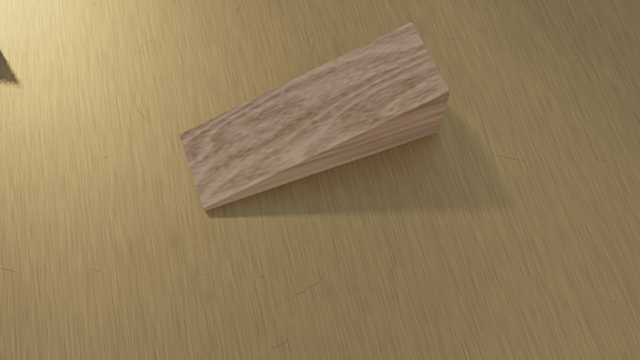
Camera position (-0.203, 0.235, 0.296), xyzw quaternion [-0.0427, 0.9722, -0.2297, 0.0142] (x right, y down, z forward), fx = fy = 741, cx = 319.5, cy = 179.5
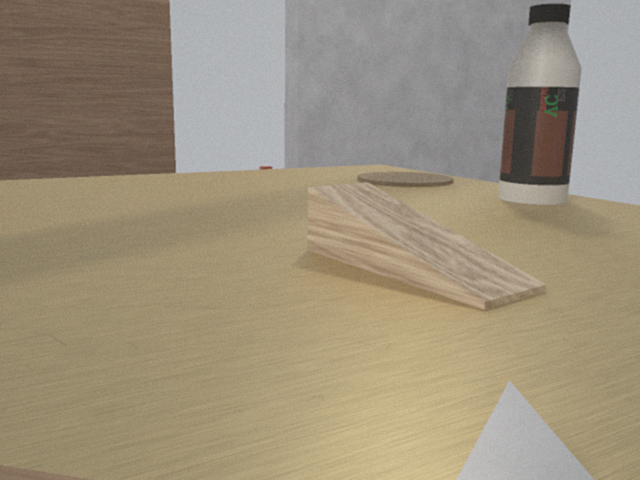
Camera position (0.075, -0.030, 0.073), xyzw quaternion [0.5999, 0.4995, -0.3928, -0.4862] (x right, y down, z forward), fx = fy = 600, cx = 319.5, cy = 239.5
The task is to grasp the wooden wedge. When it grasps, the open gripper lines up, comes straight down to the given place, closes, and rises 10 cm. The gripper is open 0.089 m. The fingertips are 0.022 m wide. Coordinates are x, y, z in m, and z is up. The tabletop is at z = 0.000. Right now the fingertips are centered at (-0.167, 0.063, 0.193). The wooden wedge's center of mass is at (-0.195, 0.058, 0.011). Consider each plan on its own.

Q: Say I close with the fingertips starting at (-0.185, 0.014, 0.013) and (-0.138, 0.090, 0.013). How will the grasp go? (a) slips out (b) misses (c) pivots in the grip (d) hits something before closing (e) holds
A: a

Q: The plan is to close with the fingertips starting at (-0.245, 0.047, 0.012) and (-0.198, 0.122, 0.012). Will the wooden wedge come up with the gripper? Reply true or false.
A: false

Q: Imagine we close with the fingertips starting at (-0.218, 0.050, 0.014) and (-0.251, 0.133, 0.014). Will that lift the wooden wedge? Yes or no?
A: No

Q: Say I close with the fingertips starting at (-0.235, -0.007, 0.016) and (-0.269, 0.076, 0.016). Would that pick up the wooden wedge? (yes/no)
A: no
